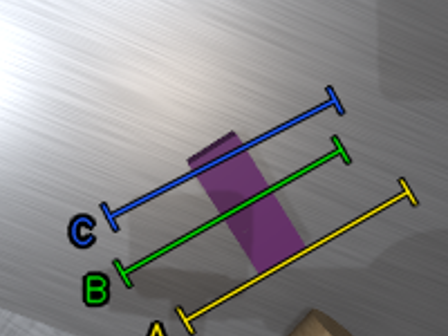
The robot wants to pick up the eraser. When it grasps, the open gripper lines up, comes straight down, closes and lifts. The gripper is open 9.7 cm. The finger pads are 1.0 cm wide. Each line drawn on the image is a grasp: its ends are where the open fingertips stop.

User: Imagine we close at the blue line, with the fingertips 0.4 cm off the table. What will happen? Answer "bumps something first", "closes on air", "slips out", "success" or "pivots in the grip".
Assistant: success
